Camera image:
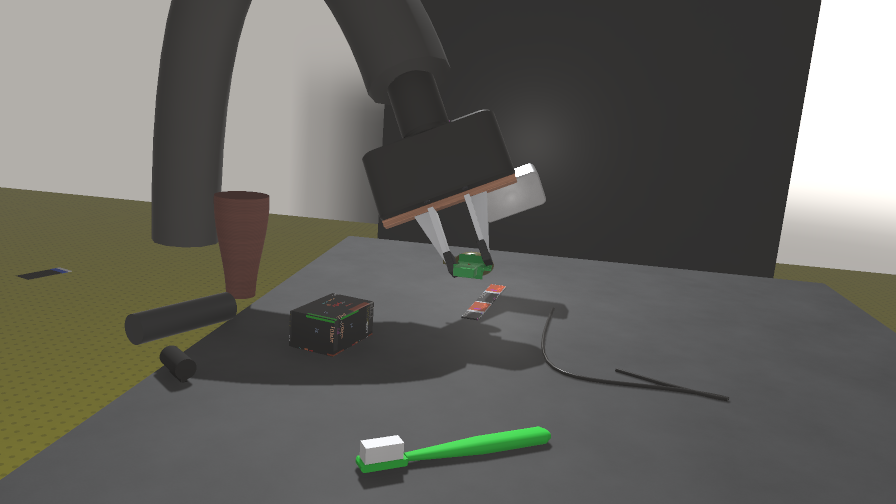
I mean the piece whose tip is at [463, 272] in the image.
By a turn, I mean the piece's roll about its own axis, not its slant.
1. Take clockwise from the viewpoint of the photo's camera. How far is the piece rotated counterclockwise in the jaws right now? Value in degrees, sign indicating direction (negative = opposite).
-25
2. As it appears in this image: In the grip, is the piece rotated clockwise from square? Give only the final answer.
yes
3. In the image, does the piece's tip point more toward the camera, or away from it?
toward
